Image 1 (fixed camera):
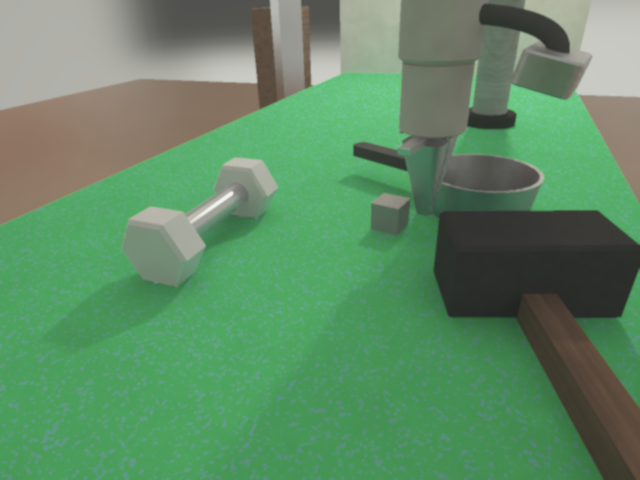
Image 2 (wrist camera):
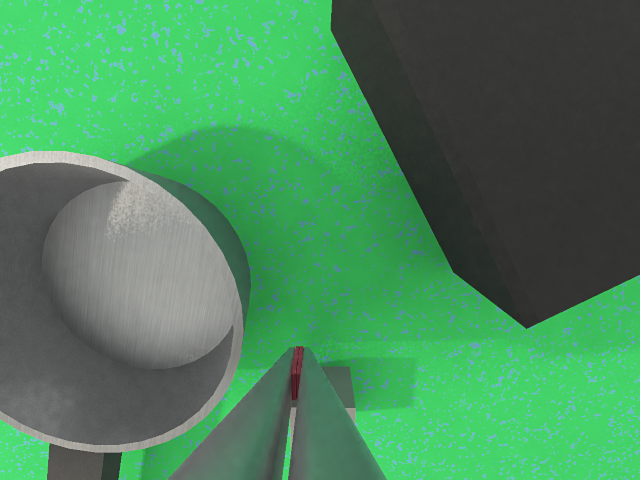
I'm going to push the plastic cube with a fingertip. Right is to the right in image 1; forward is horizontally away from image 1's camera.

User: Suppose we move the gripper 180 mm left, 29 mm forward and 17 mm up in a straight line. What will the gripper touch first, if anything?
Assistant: The plastic cube
